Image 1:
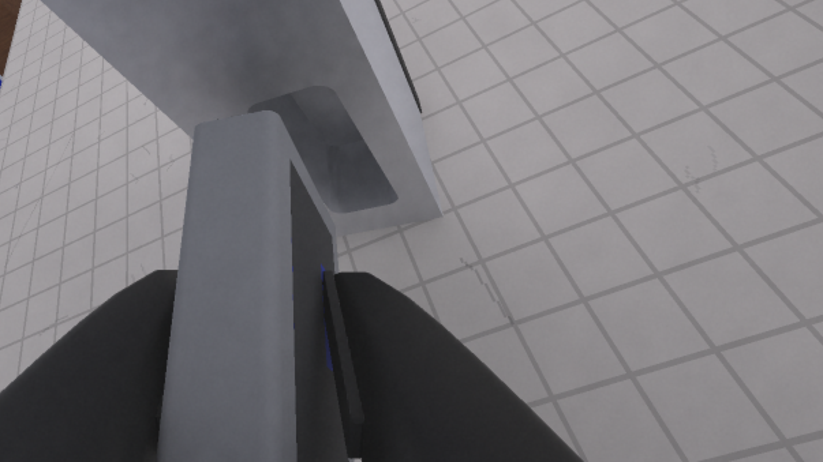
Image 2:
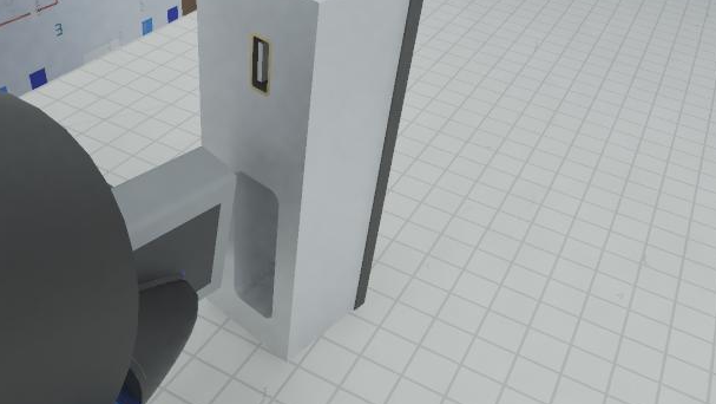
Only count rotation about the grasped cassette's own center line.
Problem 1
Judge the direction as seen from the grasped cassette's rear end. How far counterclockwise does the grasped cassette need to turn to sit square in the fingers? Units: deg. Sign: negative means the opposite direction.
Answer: -19
